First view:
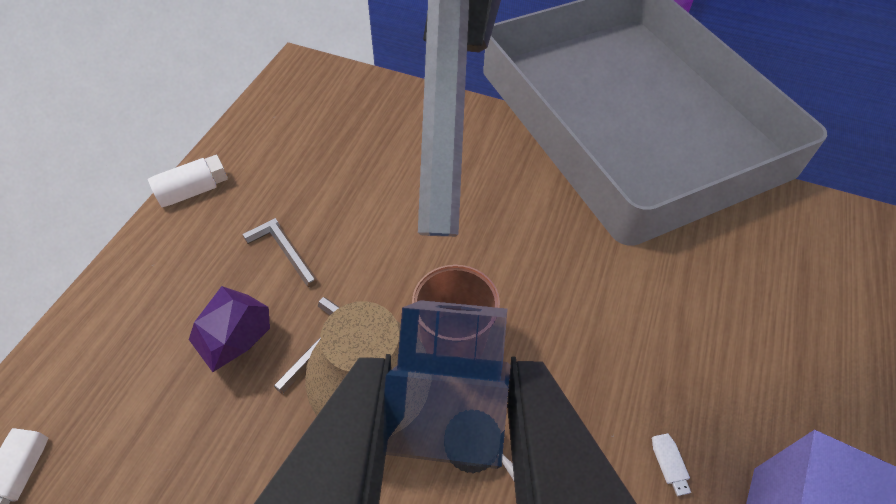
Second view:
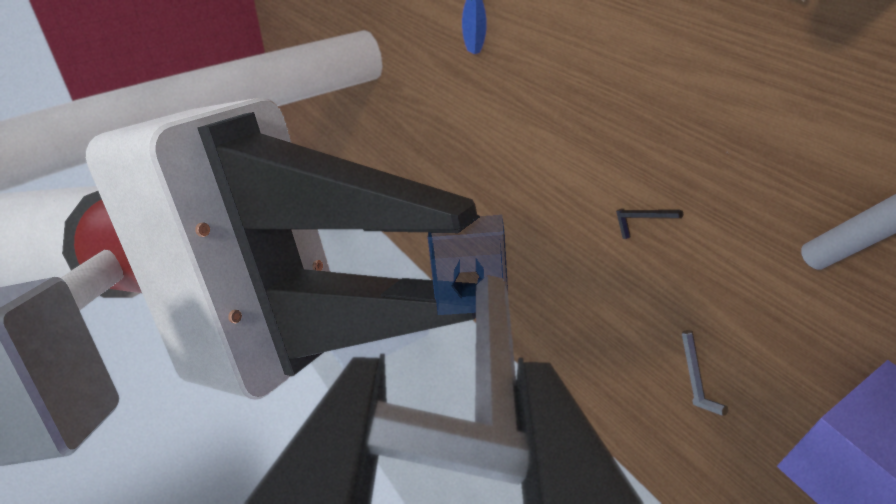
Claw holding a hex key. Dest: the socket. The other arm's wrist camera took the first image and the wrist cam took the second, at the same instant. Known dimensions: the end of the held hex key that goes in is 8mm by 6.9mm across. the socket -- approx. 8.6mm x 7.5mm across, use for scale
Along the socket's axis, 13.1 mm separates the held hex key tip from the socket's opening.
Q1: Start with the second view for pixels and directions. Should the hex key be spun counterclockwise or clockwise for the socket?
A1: Counterclockwise

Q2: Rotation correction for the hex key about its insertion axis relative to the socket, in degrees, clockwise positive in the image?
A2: -18

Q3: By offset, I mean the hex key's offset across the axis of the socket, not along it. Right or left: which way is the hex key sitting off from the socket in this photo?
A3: right

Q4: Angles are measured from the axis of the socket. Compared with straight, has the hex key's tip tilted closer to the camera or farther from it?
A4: Farther from the camera.

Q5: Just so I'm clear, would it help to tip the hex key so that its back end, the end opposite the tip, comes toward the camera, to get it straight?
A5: No

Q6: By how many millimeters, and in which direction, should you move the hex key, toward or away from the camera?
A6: 6 mm away from the camera

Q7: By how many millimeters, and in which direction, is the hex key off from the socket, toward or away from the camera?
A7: 6 mm toward the camera
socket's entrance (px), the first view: (458, 308)
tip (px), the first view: (438, 235)
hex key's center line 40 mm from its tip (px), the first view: (447, 30)
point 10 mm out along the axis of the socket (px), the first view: (463, 253)
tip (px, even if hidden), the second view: (491, 288)
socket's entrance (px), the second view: (468, 285)
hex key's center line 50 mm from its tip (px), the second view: (497, 419)
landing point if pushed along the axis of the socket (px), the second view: (490, 264)
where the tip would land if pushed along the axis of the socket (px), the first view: (432, 302)
